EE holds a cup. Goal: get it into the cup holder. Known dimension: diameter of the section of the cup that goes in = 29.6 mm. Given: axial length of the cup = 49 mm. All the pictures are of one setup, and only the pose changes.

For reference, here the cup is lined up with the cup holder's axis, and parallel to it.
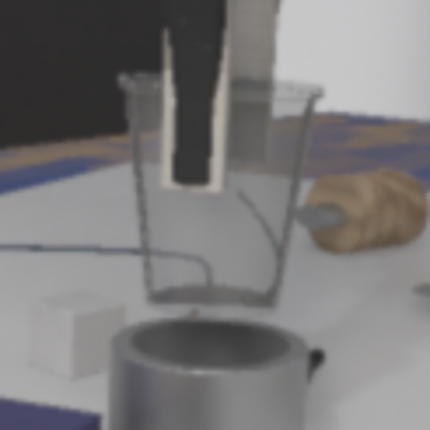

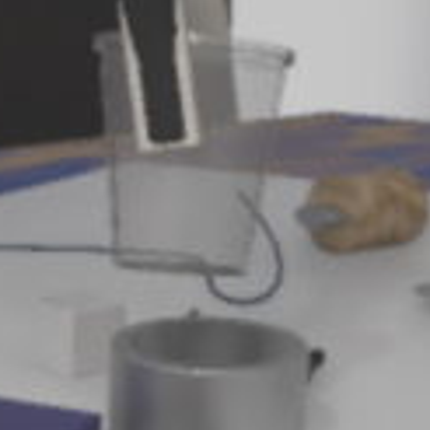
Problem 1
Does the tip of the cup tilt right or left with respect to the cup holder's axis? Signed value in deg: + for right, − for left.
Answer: -2

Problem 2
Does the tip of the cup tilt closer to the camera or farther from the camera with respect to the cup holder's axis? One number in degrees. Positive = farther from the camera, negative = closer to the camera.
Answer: -9

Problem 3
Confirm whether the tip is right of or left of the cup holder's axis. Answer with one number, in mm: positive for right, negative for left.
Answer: -7.4
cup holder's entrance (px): (210, 342)
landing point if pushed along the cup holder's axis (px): (177, 342)

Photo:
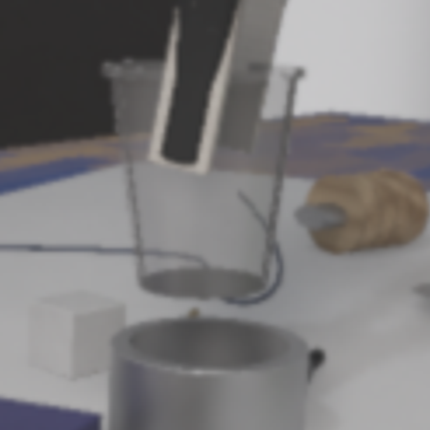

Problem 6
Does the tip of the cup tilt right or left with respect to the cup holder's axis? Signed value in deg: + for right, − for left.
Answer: +2

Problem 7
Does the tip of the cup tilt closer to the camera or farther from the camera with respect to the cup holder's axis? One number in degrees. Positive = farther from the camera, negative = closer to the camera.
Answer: 0

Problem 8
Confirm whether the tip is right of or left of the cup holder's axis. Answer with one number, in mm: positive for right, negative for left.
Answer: -2.2
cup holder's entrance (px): (210, 342)
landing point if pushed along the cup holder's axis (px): (201, 334)

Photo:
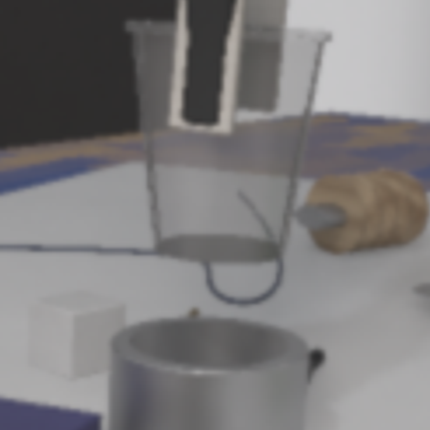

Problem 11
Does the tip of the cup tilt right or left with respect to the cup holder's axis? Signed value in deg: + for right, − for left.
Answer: 0

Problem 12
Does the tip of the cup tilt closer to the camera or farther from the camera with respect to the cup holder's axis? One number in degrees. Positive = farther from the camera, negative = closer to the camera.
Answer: 0

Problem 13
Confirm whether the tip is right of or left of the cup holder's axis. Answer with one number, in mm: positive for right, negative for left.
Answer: +1.1
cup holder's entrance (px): (210, 342)
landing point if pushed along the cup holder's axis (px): (215, 340)

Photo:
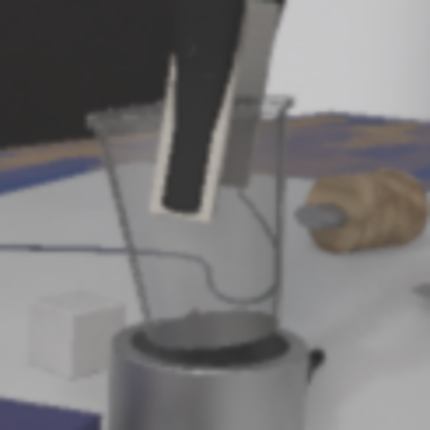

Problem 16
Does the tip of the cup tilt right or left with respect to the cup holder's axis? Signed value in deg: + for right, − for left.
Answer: +8

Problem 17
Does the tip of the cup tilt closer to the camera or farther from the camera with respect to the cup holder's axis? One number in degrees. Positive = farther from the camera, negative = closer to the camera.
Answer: -1

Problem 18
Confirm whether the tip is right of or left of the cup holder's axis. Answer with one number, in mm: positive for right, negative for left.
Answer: +0.8
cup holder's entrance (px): (210, 342)
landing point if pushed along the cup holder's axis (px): (213, 348)

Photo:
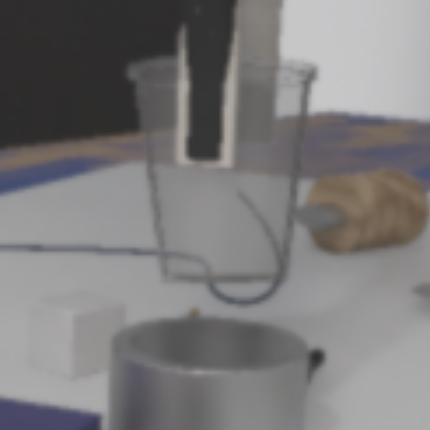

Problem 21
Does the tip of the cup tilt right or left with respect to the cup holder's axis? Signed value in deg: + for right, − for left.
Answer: +3

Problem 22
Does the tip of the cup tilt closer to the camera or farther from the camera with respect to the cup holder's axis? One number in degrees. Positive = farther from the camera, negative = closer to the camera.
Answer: -11

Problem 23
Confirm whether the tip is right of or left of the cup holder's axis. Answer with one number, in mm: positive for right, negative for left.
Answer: +2.5
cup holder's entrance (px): (210, 342)
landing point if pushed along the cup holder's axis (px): (222, 326)

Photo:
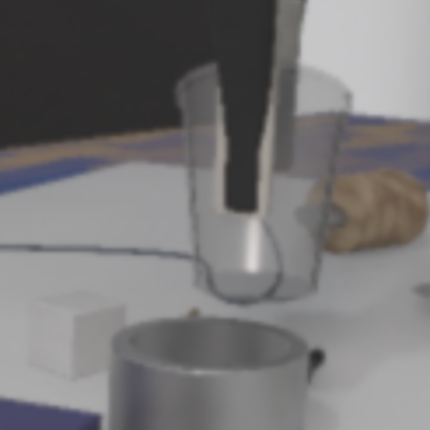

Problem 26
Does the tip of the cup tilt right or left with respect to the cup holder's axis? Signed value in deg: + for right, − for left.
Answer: 0

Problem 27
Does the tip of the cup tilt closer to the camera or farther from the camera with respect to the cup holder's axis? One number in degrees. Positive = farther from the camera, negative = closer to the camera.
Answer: -28

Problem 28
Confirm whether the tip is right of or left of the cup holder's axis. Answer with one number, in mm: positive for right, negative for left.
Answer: +9.8
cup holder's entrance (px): (210, 342)
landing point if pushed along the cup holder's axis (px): (253, 322)

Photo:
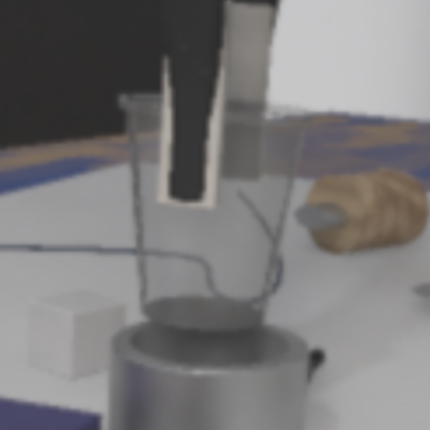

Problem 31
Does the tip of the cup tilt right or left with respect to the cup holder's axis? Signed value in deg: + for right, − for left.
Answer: -1

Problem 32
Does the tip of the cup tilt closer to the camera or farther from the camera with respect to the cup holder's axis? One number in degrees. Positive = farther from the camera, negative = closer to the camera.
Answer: -1

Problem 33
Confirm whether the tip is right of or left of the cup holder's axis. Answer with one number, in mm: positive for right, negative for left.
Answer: -1.9
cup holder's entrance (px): (210, 342)
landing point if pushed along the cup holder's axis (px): (202, 325)
